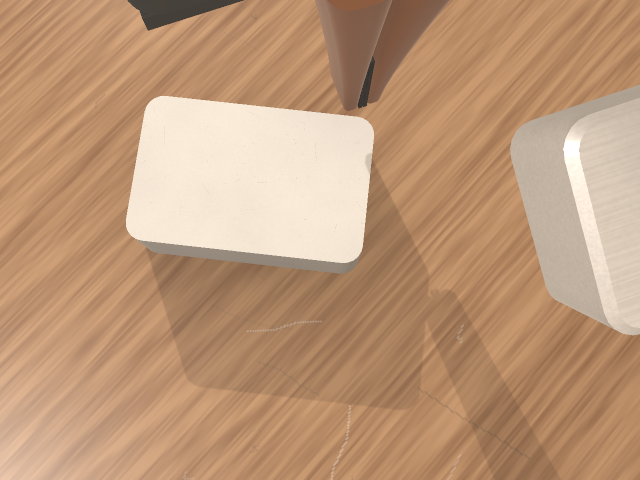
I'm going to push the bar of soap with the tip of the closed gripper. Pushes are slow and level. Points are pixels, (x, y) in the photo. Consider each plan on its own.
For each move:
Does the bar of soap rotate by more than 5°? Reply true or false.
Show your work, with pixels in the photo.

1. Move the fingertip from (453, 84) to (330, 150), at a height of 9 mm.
Center of mass: (254, 186)
The line of the push goes through the center of mass.
That leaves almost no lever to turn it.
Answer: false

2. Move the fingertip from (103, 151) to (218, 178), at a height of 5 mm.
Center of mass: (254, 186)
Looking along the push, its line passes 2 mm left of the center of mass.
That leaves almost no lever to turn it.
Answer: false

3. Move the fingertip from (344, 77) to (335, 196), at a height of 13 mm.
Center of mass: (254, 186)
Looking along the push, its line passes 32 mm left of the center of mass.
Pushing on the left turns it clockwise.
Answer: true
